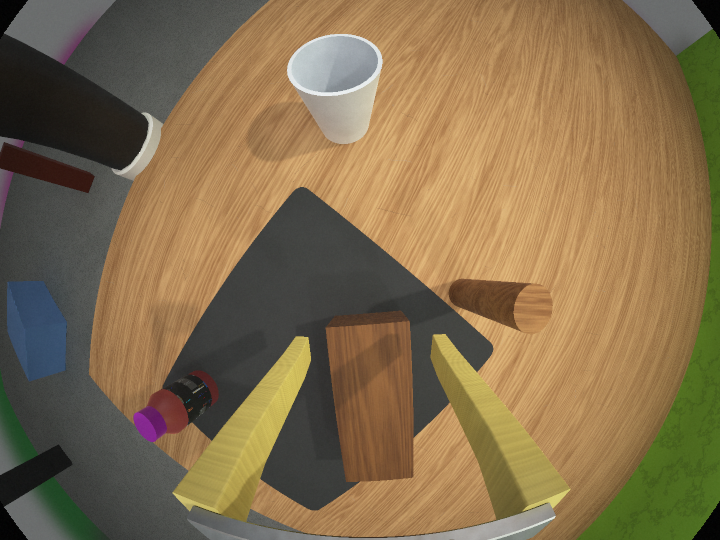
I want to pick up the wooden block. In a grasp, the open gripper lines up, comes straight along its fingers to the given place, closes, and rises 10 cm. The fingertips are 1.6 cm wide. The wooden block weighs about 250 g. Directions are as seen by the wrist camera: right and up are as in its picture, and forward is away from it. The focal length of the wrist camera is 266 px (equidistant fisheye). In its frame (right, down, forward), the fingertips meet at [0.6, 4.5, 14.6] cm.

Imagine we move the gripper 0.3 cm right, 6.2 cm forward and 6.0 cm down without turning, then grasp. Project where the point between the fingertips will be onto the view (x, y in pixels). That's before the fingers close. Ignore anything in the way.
[370, 394]

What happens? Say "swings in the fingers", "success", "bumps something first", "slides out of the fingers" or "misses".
success
